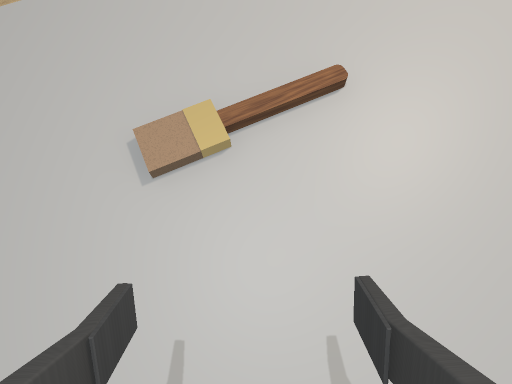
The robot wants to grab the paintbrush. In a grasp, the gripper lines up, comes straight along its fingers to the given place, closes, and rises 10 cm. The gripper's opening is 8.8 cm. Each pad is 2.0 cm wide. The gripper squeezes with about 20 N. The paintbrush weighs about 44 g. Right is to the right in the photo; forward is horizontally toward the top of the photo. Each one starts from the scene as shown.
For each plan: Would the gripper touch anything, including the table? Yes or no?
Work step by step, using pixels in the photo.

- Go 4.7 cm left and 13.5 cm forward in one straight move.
Path of the gripper's tip: (244, 302) to (162, 47)
Height above the table: 11.5 cm to 11.5 cm
Nothing is in the way.
Answer: No

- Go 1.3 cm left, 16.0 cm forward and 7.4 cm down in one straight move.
Path of the gripper's tip: (244, 302) to (234, 94)
Height above the table: 11.5 cm to 4.1 cm
Nothing is in the way.
Answer: No

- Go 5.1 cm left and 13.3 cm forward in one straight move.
Path of the gripper's tip: (244, 302) to (154, 49)
Height above the table: 11.5 cm to 11.5 cm
Nothing is in the way.
Answer: No
